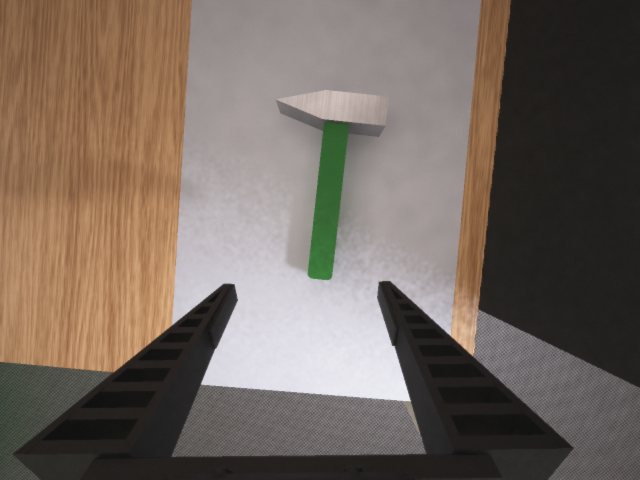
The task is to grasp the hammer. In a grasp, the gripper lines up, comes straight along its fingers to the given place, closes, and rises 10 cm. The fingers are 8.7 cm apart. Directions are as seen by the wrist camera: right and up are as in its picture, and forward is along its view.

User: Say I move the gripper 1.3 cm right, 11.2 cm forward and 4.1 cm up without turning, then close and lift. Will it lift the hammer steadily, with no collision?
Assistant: No

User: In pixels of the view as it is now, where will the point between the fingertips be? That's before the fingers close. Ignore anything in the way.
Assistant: (324, 230)

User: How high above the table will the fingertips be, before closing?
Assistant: 1.7 cm
